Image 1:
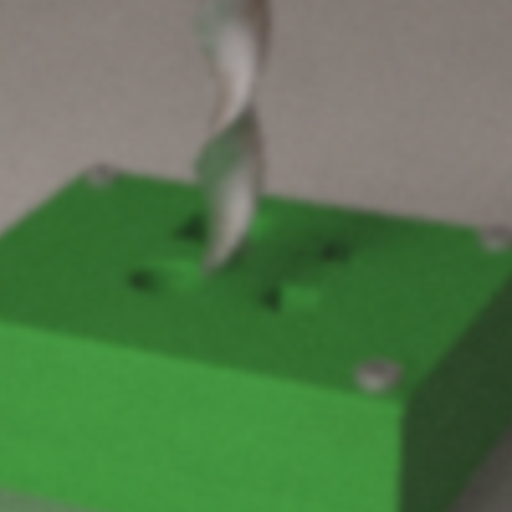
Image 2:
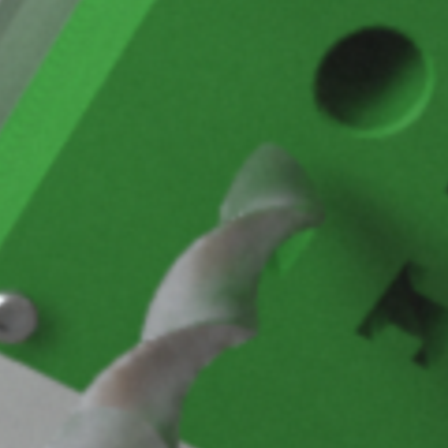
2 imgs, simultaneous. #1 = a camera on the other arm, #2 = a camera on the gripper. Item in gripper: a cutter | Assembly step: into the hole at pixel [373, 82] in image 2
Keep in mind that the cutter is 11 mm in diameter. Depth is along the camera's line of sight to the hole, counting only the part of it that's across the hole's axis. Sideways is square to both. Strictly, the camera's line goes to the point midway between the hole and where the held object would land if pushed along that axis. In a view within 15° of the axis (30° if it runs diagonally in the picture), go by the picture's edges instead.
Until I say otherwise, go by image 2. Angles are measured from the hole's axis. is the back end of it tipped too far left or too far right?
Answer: left
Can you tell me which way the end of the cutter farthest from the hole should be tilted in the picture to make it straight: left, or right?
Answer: Right
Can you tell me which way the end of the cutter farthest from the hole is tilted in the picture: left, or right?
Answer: Left
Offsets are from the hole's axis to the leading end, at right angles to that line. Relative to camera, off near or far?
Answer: Far
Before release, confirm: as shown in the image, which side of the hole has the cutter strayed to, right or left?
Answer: Left
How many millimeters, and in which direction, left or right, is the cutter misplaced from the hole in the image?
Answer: 12 mm, left
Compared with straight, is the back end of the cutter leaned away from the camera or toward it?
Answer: Toward the camera
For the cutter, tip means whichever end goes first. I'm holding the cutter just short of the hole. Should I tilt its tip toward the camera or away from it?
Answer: Toward the camera.
